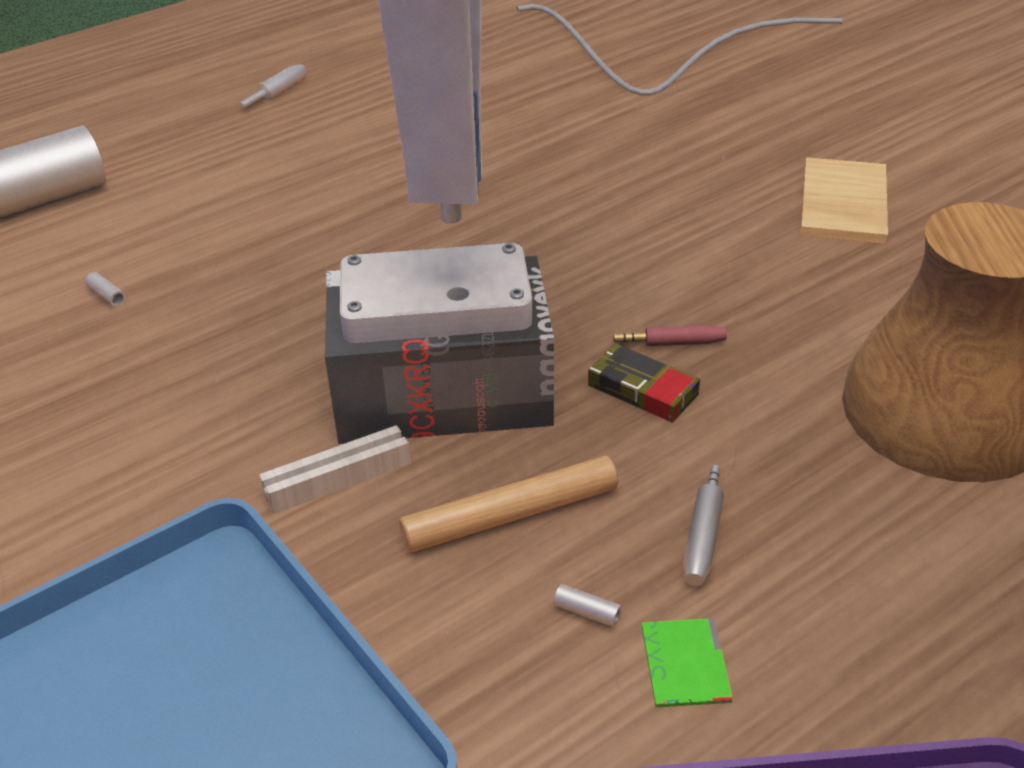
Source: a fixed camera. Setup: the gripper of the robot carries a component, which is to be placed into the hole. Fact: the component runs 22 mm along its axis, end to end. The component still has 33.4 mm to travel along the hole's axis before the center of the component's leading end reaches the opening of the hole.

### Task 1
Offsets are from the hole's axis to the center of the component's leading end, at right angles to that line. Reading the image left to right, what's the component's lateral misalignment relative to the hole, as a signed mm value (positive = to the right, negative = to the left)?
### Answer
-1 mm

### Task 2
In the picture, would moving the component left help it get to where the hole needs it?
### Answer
No
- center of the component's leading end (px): (451, 217)
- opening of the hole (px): (457, 293)
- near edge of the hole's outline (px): (458, 300)
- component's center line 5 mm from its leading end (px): (450, 205)
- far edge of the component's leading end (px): (450, 211)
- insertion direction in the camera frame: [0.02, 0.76, 0.65]
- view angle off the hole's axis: 54°
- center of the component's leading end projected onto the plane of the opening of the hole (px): (456, 293)
